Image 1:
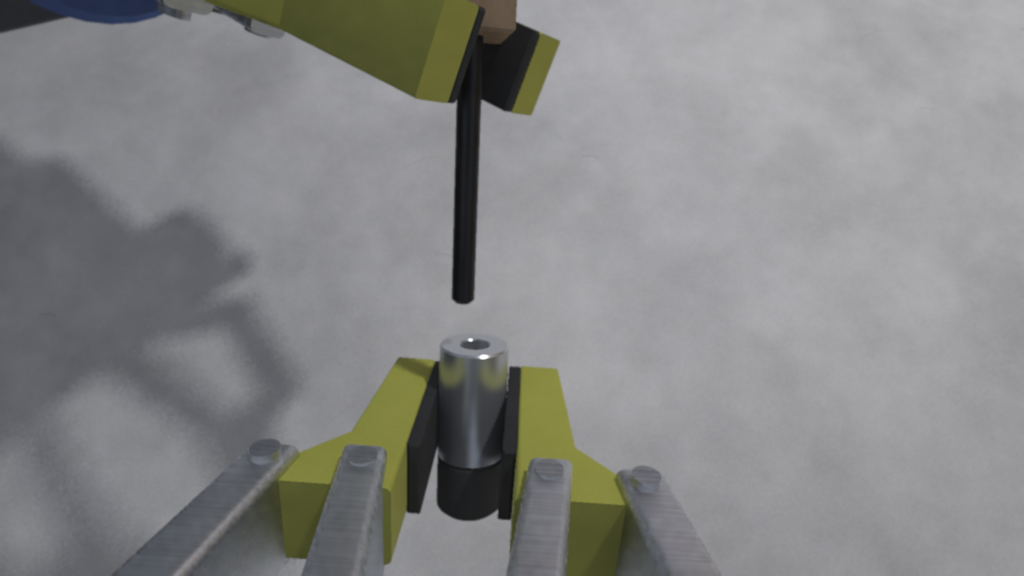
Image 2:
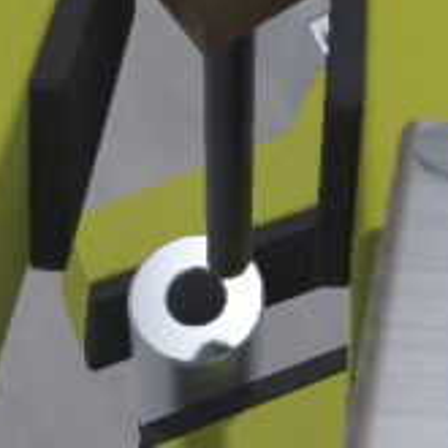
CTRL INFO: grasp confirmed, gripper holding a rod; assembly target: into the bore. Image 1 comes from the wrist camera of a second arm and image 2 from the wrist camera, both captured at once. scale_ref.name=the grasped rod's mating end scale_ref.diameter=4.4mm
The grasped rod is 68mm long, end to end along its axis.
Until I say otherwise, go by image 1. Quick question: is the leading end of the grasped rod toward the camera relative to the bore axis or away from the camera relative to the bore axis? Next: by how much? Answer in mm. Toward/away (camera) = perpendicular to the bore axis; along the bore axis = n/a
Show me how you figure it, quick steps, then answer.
Image 1: tip at (462, 302), bore at (474, 344)
Image 2: tip at (229, 262), bore at (196, 296)
Let g be the gap along the axis, d the offset away from image 1's camera, and s the offset to the right in image 1
s ≈ -2.6 mm
In image 1 it looks 7.9 mm out along the axis: 0.94 g + 0.34 d = 7.9
In image 2 it looks 3.2 mm across the axis (right is positive): -0.91 d - 0.42 s = 3.2
Solving: g = 9.2 mm, d = -2.3 mm
Answer: 2.3 mm toward
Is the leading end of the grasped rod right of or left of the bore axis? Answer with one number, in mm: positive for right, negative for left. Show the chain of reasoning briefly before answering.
Tip at (462, 302), bore at (474, 344)
Gap along the axis ≈ 9.3 mm
Pushed straight in, it lands at (461, 347)
Its miss has a component of 13.0 px left
Scale that way ≈ 5.05 px/mm
Offset = 13.0 / 5.05 = 2.6 mm
Answer: -2.6
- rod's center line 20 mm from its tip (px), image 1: (465, 197)
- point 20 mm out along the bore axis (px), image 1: (478, 245)
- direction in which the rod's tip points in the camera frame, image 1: [-0.05, 0.97, 0.24]
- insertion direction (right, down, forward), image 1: [-0.05, 0.97, 0.24]
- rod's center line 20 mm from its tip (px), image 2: (229, 152)
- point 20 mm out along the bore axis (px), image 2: (193, 195)
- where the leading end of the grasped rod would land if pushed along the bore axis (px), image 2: (229, 306)
